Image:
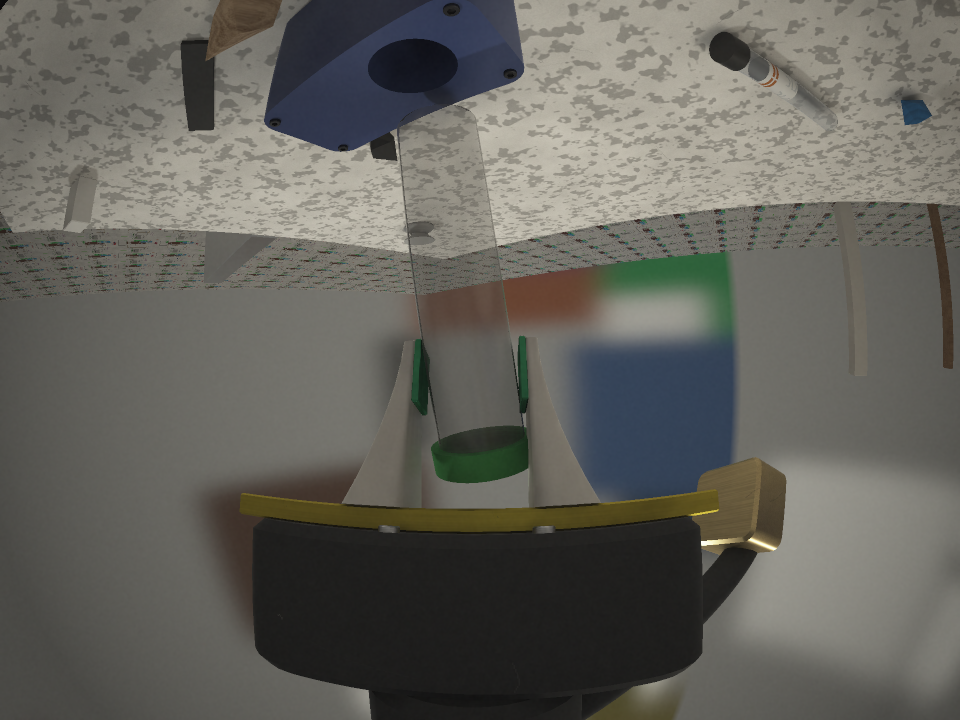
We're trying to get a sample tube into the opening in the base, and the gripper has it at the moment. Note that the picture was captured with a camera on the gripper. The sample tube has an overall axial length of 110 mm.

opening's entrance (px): (412, 68)
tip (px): (436, 124)
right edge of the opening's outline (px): (457, 66)
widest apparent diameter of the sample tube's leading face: 72 px
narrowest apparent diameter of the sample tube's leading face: 37 px
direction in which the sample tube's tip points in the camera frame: [-0.15, -0.99, -0.08]
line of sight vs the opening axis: 48°
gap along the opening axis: 12 mm
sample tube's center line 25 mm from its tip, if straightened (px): (438, 190)
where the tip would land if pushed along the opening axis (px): (436, 97)
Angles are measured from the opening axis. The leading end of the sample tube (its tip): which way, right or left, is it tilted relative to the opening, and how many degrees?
Left, 5°
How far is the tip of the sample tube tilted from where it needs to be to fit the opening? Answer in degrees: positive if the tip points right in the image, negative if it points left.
-5°
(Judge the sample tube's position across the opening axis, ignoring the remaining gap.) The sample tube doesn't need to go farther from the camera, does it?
No, it doesn't.
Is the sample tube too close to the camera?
No.
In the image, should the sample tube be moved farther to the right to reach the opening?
No
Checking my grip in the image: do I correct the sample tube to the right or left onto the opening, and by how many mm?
Left, 7 mm
